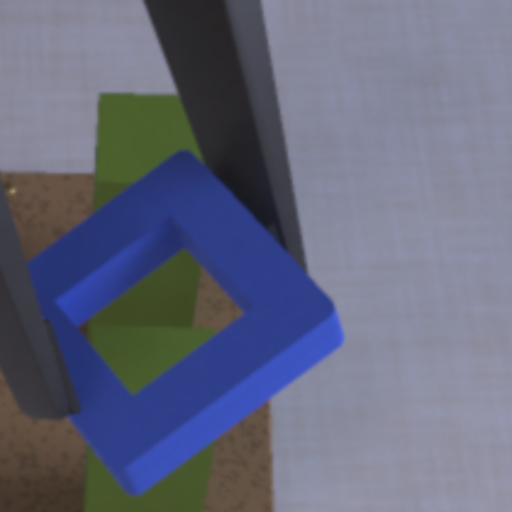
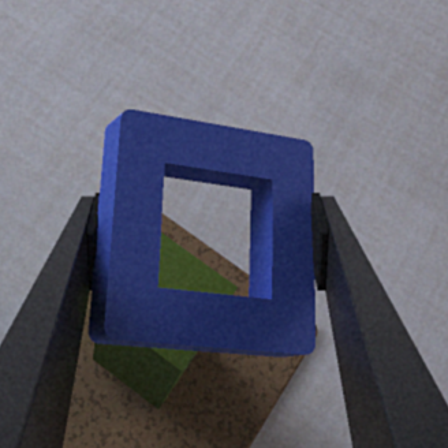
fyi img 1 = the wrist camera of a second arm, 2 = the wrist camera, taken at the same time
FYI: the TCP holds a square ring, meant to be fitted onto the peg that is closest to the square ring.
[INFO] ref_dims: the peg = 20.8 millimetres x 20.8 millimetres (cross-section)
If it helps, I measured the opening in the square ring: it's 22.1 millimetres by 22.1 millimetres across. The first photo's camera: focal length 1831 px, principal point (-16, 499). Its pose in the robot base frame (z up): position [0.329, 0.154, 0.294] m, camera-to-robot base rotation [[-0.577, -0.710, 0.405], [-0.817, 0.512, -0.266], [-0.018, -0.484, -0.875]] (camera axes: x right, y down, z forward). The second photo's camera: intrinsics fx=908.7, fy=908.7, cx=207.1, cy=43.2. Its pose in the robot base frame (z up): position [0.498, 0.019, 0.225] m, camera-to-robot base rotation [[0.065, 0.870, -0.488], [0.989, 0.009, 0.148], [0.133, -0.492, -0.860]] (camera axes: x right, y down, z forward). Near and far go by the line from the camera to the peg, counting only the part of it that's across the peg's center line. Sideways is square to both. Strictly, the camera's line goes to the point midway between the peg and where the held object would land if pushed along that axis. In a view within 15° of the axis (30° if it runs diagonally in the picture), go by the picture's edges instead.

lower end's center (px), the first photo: (167, 334)
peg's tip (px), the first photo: (154, 378)
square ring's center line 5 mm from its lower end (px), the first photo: (159, 318)
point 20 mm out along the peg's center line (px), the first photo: (162, 309)
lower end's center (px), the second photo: (197, 239)
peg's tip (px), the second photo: (169, 298)
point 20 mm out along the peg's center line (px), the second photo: (179, 271)
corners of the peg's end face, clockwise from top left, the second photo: (158, 230), (237, 287), (181, 371), (98, 309)
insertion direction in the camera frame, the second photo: [-0.13, 0.49, 0.86]
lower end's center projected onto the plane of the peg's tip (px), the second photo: (184, 272)
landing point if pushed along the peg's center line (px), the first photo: (157, 410)

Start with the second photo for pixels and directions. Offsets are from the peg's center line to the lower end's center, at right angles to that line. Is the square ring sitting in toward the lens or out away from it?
out

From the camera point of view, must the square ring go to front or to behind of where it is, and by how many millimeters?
To front, 6.3 mm

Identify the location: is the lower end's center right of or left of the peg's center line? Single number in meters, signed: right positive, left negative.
+0.0009

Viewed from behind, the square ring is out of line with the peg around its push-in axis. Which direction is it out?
Counterclockwise

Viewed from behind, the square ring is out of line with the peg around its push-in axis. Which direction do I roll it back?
Clockwise

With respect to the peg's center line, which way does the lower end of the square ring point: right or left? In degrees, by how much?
left, 18 degrees

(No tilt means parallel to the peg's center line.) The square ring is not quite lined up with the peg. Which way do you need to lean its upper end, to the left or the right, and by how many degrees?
To the left, 18°

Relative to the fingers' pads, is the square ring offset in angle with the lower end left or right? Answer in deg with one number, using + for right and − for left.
-24

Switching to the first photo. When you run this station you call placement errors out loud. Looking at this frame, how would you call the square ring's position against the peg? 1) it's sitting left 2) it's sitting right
2

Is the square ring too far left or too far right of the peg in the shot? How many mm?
Right, 1.2 mm
